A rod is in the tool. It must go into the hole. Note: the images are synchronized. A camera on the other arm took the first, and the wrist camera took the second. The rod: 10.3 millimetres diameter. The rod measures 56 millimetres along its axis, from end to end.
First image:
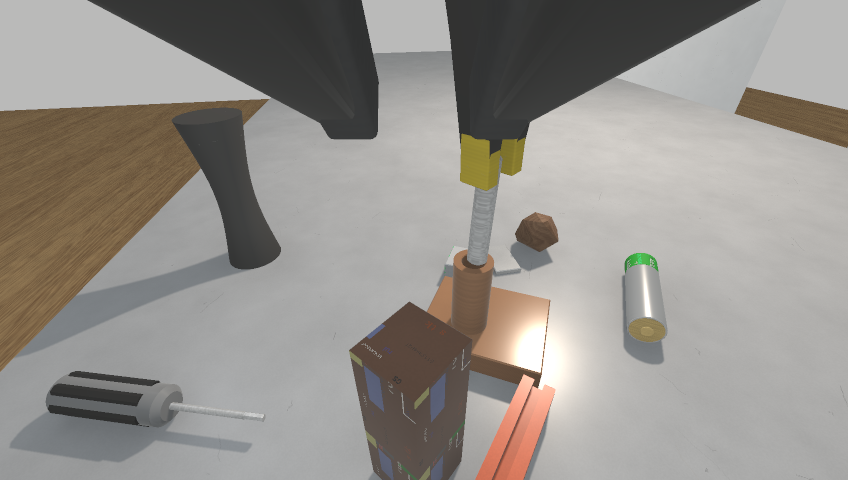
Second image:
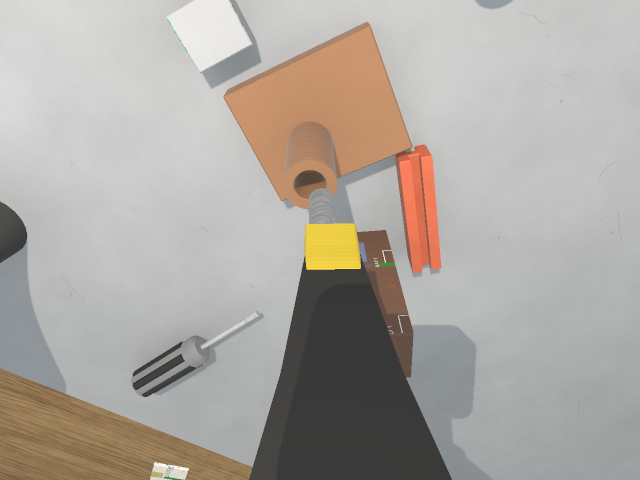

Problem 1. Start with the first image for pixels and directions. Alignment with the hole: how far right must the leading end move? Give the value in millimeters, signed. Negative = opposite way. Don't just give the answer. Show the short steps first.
Leading end at [476, 260], hole at [473, 260]
Gap along the axis ≈ 4.5 mm
Pushed straight in, it lands at [476, 267]
Its miss has a component of 3.0 px right
Scale that way ≈ 1.91 px/mm
Offset = 3.0 / 1.91 = 1.6 mm
Final answer: -1.6

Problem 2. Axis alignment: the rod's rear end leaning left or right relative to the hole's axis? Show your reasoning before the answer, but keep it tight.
Leading end at [476, 260]
30 mm back along its center line: [483, 208]
If it were straight, that would be at [481, 209]
The difference has a component of 2.6 px right
At about 2.16 px/mm, that's 2.6 / 2.16 = 1.2 mm
Its rear end leans asin(1.2 / 30) = 2° that way, so its leading end points left
Final answer: Right

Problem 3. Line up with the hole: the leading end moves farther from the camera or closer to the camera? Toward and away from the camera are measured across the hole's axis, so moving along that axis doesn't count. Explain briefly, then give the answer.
The first image: leading end at [476, 260], hole at [473, 260]
The second image: leading end at [321, 199], hole at [310, 185]
Let g be the gap along the axis, d the offset away from the first image's camera, and s the offset to the right in the first image
s ≈ 1.6 mm
In the first image it looks 0.2 mm out along the axis: 0.8 g + 0.6 d = 0.2
In the second image it looks 5.3 mm out along the axis: 0.44 g - 0.73 d - 0.52 s = 5.3
Solving: g = 4.5 mm, d = -5.7 mm
Final answer: Farther

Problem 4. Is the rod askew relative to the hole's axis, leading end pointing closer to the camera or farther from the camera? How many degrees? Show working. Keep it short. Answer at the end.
If it were straight, the rod would be seen about 53° from end-on
It's seen about 56° from end-on
Its rear end leans 56 - 53 = 3° farther from the camera, so its leading end points closer to the camera
Final answer: 3° closer

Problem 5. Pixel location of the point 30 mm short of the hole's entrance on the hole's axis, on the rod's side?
[477, 211]

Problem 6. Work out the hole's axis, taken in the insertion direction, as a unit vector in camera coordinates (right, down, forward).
[0.01, 0.83, 0.56]

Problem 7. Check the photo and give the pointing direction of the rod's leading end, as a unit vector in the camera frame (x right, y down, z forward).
[-0.03, 0.85, 0.52]

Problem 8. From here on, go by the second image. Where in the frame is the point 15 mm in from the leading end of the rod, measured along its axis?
[322, 216]

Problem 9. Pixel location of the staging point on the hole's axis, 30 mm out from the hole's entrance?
[310, 224]

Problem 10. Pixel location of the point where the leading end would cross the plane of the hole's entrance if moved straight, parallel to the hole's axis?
[321, 194]
